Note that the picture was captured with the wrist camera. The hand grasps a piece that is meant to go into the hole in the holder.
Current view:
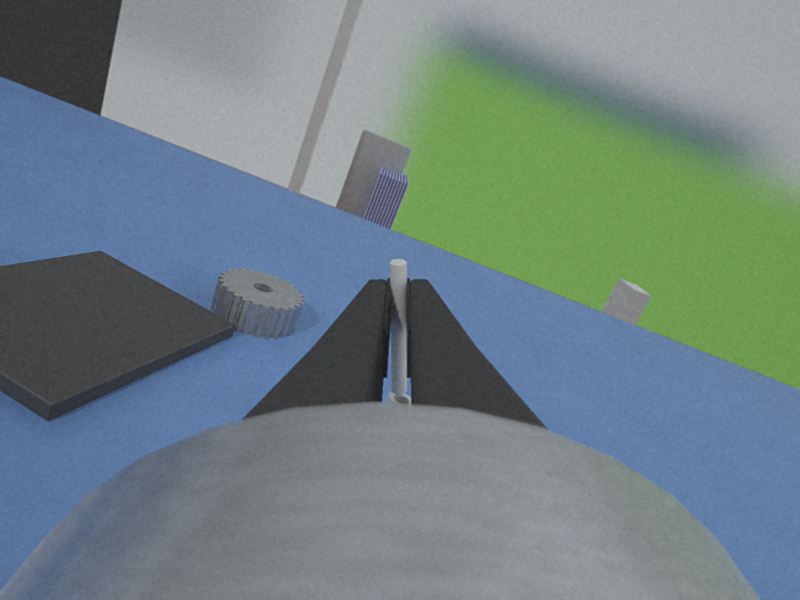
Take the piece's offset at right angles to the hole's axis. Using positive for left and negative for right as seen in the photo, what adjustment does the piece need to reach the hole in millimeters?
-1.7 mm

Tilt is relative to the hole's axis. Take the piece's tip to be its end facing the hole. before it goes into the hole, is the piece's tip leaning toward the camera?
no

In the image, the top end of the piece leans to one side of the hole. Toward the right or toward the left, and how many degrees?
Toward the left, 21°
